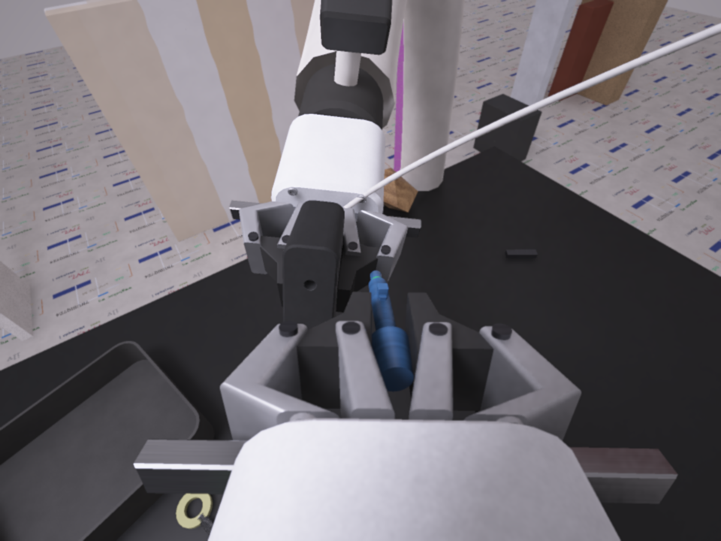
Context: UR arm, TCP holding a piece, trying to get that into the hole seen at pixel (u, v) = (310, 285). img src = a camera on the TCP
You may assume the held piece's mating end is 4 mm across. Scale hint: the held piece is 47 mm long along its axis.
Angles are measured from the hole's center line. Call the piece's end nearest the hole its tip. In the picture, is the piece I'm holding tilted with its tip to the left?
Yes

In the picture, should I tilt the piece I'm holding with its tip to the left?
No

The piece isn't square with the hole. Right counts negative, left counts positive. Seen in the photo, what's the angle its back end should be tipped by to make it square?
5°

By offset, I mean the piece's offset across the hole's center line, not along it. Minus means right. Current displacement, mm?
-23.3 mm

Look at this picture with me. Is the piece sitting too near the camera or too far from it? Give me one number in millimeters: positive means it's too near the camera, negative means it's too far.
+7.9 mm
